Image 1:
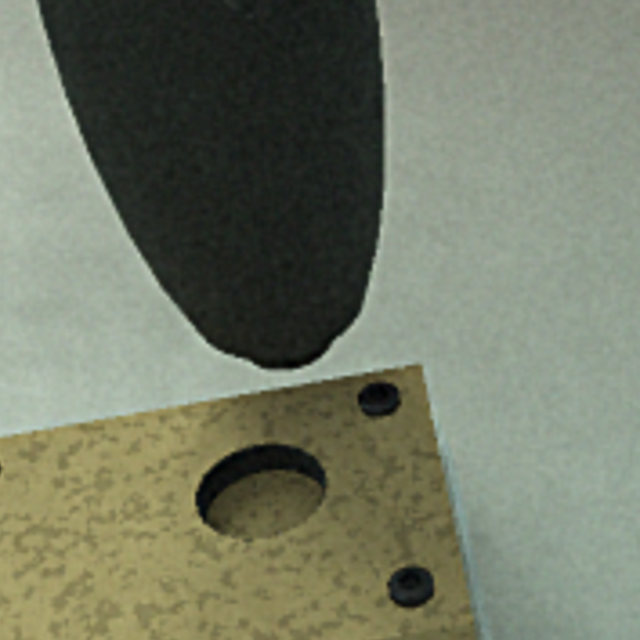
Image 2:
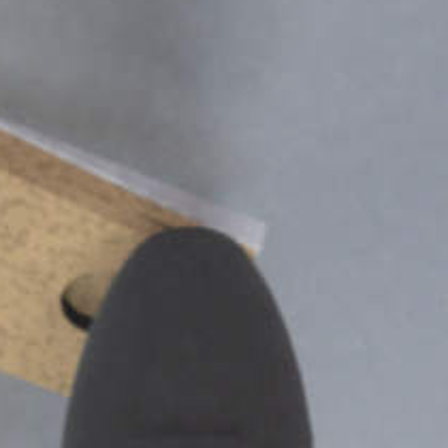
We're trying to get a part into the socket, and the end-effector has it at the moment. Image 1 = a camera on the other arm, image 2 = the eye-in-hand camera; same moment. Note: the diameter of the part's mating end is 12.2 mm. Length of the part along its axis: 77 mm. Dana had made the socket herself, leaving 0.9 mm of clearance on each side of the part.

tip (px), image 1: (288, 339)
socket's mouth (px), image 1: (261, 490)
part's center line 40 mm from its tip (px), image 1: (215, 26)
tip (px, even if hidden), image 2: (189, 254)
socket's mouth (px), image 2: (103, 305)
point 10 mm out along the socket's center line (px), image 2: (99, 348)
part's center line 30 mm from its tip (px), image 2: (187, 403)
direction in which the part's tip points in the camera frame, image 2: [0.05, -0.77, 0.63]
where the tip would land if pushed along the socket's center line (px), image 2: (189, 237)
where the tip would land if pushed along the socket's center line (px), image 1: (294, 366)
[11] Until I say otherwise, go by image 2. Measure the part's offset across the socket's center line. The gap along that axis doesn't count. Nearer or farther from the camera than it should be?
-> nearer
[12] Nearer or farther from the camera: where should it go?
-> farther
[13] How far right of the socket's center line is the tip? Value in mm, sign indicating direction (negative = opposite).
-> 13
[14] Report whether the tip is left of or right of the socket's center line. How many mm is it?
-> right, 13 mm
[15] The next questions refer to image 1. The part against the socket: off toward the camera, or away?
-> away
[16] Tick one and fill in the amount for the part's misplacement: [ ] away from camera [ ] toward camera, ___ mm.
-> Away from camera, 18 mm
